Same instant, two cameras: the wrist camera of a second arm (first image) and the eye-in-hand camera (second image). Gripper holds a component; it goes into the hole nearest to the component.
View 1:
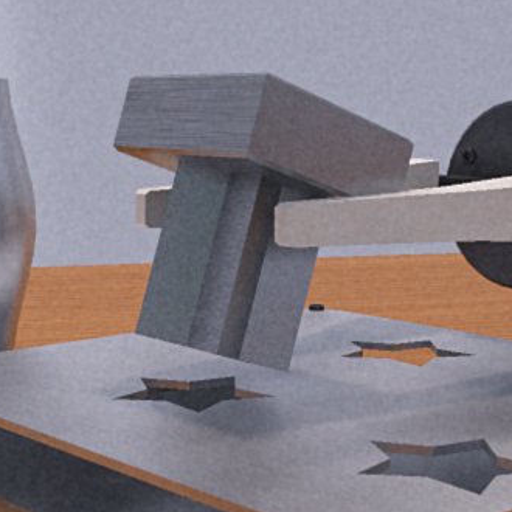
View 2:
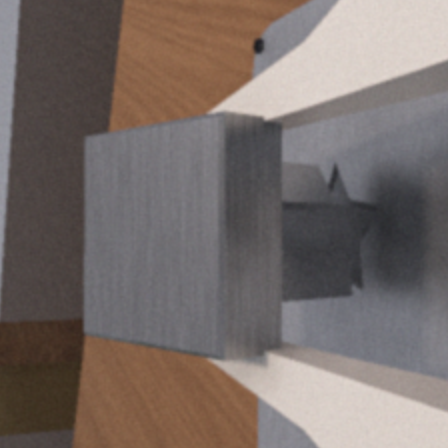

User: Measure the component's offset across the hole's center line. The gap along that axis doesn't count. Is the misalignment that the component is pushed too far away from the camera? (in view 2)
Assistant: No
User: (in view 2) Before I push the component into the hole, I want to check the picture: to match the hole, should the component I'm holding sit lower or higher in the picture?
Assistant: higher
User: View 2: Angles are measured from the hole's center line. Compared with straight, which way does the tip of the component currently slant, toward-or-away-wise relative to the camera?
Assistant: Away from the camera
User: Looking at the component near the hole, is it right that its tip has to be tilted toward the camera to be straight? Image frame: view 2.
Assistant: Yes
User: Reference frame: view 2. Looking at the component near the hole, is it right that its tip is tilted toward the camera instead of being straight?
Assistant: No
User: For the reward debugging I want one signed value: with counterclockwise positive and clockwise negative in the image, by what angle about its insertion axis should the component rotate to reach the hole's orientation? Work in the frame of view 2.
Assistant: 1.7°
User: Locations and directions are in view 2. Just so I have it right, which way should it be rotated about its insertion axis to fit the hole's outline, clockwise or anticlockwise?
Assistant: Anticlockwise
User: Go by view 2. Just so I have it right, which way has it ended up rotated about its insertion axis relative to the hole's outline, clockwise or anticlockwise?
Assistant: Clockwise
